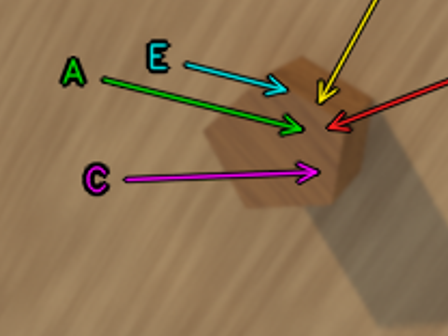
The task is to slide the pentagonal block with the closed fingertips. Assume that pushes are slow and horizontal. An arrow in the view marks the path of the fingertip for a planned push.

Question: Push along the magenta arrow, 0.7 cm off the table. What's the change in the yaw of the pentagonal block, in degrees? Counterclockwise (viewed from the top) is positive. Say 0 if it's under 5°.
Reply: 40
